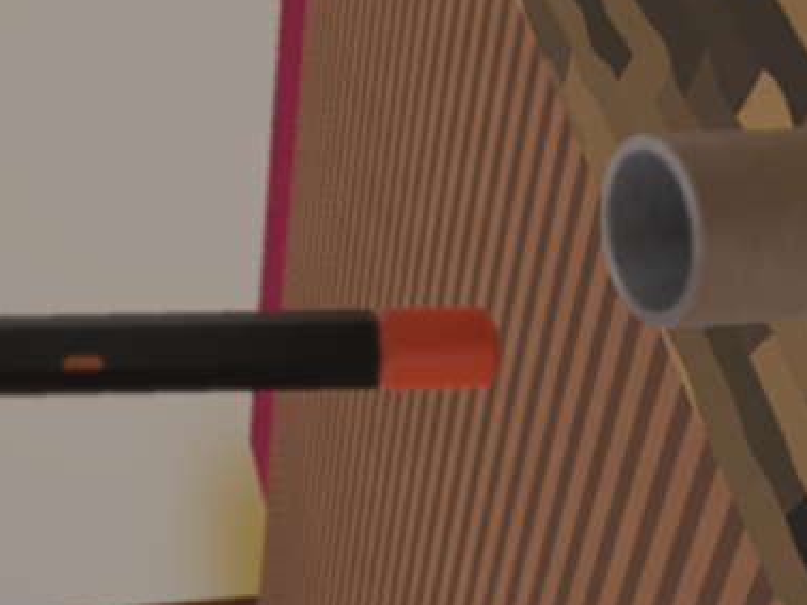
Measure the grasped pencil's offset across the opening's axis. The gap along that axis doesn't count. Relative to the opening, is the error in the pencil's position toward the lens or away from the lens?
Away from the lens
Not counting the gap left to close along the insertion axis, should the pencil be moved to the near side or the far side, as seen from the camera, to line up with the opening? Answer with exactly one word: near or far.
near
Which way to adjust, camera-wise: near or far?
Near.
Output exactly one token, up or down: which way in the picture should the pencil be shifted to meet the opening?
up
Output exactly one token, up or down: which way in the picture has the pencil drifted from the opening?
down
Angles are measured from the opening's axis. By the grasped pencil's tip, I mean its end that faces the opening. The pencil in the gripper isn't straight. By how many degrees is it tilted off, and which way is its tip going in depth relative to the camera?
5°, tip toward the camera
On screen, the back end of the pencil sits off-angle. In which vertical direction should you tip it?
Down
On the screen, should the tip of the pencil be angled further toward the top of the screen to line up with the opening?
Yes
